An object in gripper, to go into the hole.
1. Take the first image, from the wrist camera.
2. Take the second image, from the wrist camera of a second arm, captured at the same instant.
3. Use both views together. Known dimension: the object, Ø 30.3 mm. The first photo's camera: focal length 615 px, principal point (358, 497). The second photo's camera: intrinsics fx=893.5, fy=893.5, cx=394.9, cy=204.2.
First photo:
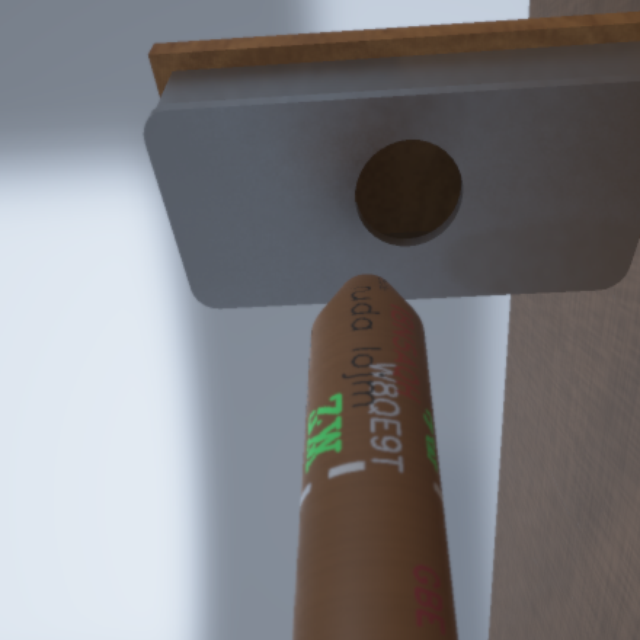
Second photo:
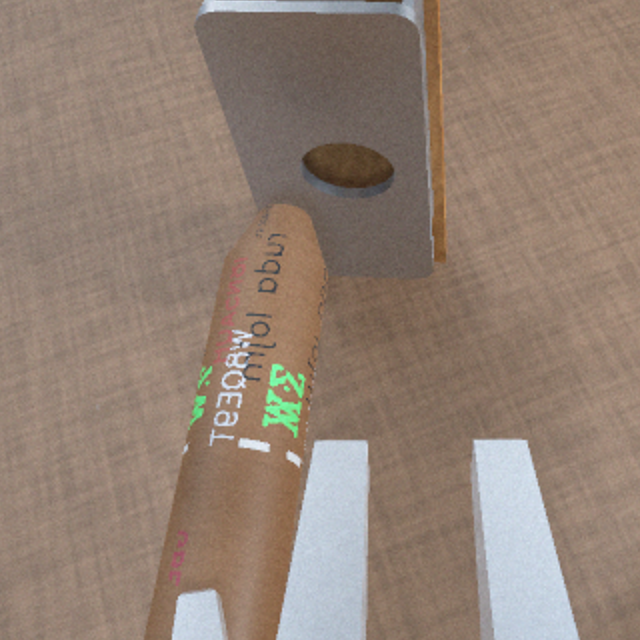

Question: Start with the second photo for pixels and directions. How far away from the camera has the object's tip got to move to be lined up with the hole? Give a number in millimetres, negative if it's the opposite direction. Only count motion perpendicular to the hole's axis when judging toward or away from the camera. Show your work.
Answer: The second photo: tip at (285, 218), hole at (347, 171)
The first photo: tip at (366, 298), hole at (408, 196)
Let g be the gap along the axis, d the offset away from the second photo's camera, and s the offset to the right in the second photo
s ≈ -17.0 mm
In the second photo it looks 16.4 mm out along the axis: 0.82 g + 0.57 d + 0.02 s = 16.4
In the first photo it looks -14.8 mm across the axis (right is positive): 0.94 d + 0.33 s = -14.8
Solving: g = 27.2 mm, d = -9.8 mm
So: 9.8
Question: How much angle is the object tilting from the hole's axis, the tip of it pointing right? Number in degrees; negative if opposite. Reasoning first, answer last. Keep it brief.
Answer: Tip at (285, 218)
50 mm back along its center line: (258, 374)
If it were straight, that would be at (257, 374)
The difference has a component of 0.3 px right
At about 3.73 px/mm, that's 0.3 / 3.73 = 0.1 mm
Its rear end leans asin(0.1 / 50) = 0° that way
So: 0
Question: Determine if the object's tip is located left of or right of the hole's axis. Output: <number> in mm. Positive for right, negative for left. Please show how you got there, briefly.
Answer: Tip at (285, 218), hole at (347, 171)
Gap along the axis ≈ 27.2 mm
Pushed straight in, it lands at (298, 146)
Its miss has a component of 52.8 px left
Scale that way ≈ 3.11 px/mm
Offset = 52.8 / 3.11 = 17.0 mm
So: -17.0
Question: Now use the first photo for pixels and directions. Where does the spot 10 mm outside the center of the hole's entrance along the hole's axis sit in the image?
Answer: (410, 215)
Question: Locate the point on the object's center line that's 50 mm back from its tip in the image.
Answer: (369, 428)
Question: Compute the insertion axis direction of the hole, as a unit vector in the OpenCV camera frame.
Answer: [-0.01, -0.80, 0.60]
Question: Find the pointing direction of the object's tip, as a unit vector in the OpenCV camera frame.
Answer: [-0.01, -0.80, 0.60]
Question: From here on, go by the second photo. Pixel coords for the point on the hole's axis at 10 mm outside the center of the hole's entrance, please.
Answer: (344, 197)
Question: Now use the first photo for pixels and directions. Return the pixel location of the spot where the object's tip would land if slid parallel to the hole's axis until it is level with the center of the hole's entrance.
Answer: (365, 244)
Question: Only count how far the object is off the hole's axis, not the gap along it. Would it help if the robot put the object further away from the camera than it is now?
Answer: No
